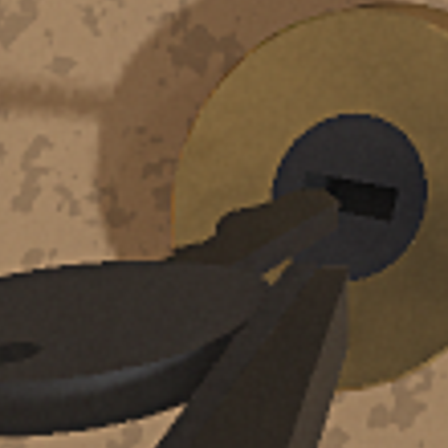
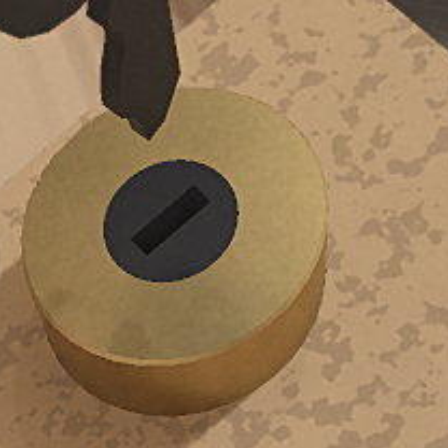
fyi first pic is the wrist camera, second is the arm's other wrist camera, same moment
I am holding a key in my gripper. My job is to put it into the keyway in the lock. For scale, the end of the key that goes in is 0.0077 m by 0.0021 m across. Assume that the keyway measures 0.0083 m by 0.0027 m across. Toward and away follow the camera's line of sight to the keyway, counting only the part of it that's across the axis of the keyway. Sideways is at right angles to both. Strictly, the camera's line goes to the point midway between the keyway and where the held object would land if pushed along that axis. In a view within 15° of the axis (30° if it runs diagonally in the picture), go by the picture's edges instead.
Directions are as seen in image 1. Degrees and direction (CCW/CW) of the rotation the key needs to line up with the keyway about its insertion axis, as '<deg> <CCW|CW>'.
10 CW
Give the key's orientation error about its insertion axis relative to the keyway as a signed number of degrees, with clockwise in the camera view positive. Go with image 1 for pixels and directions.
-10°
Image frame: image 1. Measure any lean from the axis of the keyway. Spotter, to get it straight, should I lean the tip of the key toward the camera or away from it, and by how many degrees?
Away from the camera, 11°
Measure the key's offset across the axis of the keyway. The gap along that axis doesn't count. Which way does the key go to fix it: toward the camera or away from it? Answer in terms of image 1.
Away from the camera, 1 mm.
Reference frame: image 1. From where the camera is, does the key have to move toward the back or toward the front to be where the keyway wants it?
back
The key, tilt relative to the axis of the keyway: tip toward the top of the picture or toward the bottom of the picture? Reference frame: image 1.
Up
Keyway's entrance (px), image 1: [348, 196]
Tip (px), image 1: [311, 202]
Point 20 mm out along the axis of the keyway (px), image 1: [273, 235]
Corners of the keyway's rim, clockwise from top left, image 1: [306, 171], [399, 189], [391, 222], [298, 203]
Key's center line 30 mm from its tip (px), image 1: [102, 323]
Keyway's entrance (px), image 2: [170, 220]
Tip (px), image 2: [148, 124]
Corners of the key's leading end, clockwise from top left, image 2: [147, 107], [165, 119], [149, 141], [131, 129]
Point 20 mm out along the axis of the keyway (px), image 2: [144, 56]
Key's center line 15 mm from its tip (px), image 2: [121, 8]
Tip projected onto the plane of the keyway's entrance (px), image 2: [163, 213]
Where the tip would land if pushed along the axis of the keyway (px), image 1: [352, 182]
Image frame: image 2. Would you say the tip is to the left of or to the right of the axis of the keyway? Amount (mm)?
Left, 1 mm
